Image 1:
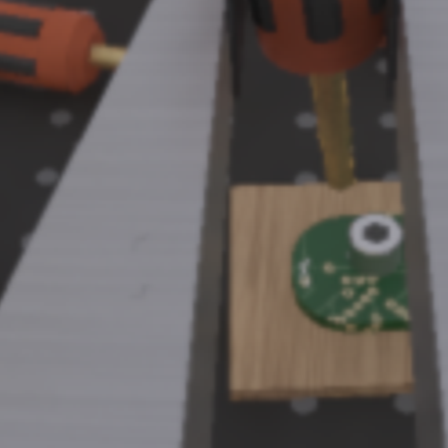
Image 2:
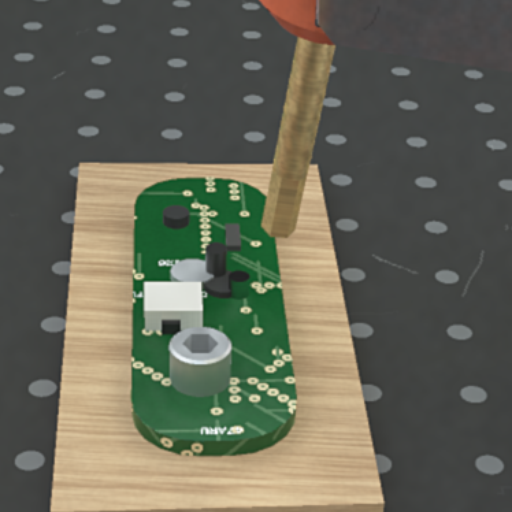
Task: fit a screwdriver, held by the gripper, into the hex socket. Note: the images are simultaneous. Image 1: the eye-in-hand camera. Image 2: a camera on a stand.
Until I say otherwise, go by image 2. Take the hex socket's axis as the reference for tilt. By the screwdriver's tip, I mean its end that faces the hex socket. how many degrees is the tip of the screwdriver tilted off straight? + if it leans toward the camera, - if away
-5.3°

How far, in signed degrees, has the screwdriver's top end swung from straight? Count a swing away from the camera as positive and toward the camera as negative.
-5.3°

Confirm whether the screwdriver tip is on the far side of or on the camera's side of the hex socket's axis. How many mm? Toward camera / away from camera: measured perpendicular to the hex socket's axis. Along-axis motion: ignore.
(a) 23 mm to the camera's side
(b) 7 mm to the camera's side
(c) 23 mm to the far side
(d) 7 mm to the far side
b

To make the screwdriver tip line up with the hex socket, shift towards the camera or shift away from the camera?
Away

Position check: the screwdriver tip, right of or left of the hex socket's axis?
Right

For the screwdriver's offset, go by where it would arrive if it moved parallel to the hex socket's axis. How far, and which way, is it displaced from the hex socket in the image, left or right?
11 mm right

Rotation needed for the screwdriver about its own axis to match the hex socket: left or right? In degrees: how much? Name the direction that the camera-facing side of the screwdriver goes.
2.5° right

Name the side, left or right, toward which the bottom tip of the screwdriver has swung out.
left

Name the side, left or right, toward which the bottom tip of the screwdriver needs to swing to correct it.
right

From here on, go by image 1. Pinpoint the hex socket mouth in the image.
(375, 232)

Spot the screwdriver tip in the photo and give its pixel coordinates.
(341, 181)

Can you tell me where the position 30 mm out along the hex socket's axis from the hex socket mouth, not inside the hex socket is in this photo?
(382, 110)

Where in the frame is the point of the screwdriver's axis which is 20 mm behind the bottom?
(330, 99)

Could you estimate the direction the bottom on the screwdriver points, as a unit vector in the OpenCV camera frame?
[0.09, 0.72, 0.69]

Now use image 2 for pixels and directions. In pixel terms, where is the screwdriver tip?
(277, 229)

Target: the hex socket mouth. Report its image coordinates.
(200, 343)

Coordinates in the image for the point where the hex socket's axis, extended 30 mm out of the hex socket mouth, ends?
(200, 171)

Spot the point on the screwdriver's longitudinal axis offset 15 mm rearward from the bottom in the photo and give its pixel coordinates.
(296, 138)

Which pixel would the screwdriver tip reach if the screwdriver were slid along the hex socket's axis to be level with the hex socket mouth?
(271, 371)

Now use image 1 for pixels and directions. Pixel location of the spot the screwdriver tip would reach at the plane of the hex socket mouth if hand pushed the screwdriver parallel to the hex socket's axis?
(338, 279)

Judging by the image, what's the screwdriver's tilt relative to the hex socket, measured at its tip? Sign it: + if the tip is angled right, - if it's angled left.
5.0°

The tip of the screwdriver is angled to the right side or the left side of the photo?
It is angled to the right side.
